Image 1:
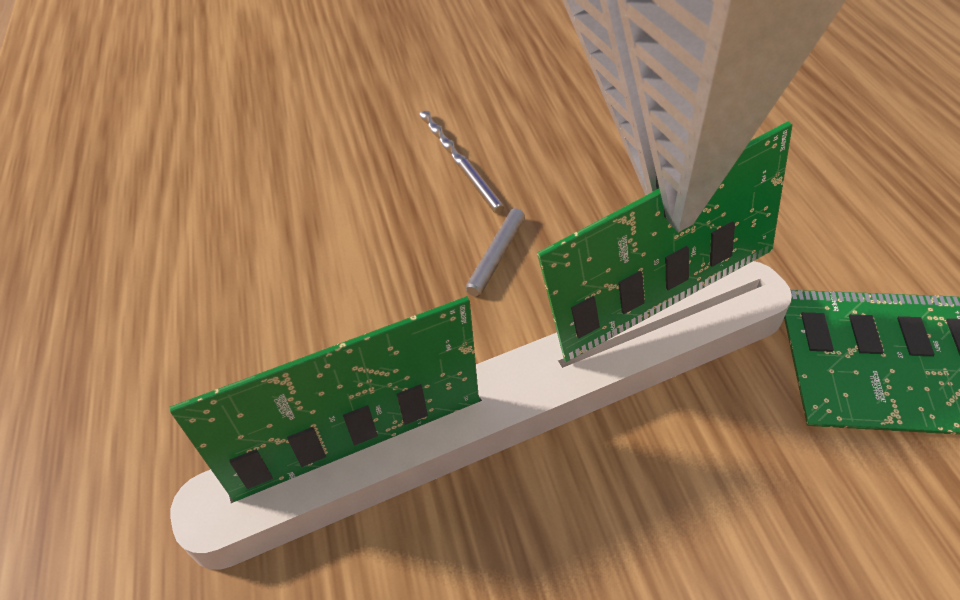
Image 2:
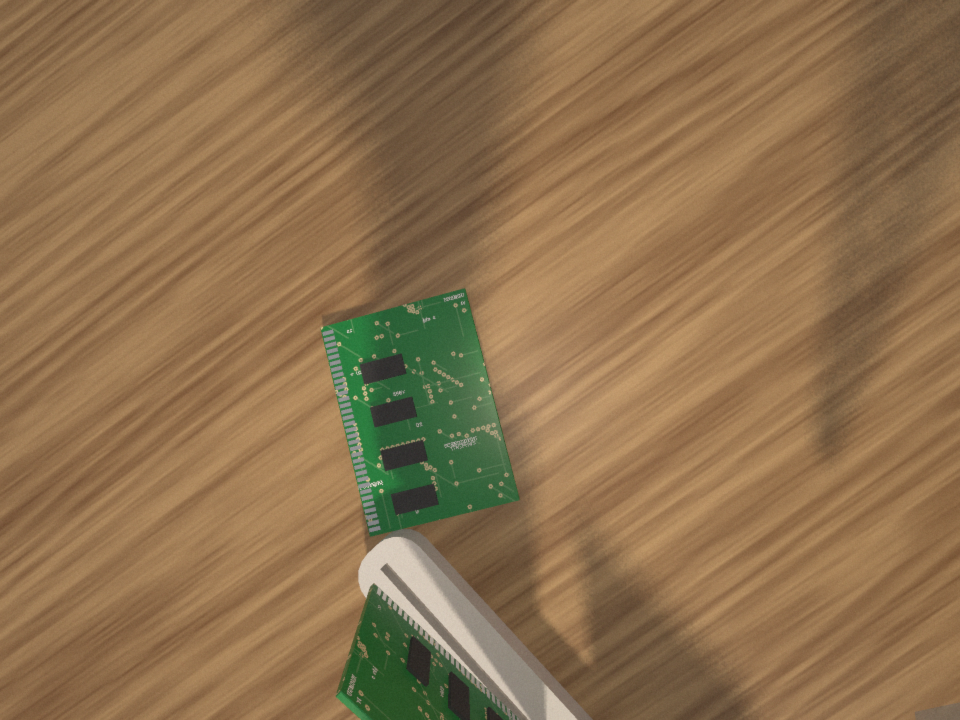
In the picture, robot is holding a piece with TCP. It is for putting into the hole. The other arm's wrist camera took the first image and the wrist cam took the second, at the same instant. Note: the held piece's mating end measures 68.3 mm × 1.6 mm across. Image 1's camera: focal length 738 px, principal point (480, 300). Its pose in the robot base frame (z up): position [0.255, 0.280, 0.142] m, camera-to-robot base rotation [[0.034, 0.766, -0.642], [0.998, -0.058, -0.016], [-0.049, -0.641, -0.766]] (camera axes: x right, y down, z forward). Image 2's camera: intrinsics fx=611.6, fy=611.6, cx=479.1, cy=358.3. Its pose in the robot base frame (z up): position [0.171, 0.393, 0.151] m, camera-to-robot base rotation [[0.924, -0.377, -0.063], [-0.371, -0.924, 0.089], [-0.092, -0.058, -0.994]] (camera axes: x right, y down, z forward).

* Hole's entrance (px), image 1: (665, 321)
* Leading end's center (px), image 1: (669, 304)
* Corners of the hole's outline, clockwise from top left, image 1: (558, 360), (759, 278), (765, 284), (562, 367)
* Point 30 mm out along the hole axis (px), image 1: (681, 250)
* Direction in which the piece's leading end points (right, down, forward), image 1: [0.22, 0.57, 0.80]
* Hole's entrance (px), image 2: (463, 655)
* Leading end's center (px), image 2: (460, 666)
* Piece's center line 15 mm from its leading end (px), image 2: (460, 700)
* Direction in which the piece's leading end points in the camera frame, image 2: [-0.04, -0.07, 1.00]
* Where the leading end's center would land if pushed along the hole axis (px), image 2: (463, 655)
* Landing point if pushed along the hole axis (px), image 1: (665, 321)
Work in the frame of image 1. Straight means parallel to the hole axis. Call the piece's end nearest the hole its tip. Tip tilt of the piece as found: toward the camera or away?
As found, the tip is tilted 7° away from the camera.
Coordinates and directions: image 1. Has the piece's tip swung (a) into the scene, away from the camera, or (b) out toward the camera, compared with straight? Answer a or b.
a
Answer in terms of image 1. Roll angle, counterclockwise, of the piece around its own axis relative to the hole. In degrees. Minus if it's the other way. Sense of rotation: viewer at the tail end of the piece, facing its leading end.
1
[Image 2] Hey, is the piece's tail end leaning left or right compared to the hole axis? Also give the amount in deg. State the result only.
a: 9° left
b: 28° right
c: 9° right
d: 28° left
c
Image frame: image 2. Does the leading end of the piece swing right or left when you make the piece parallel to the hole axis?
Right
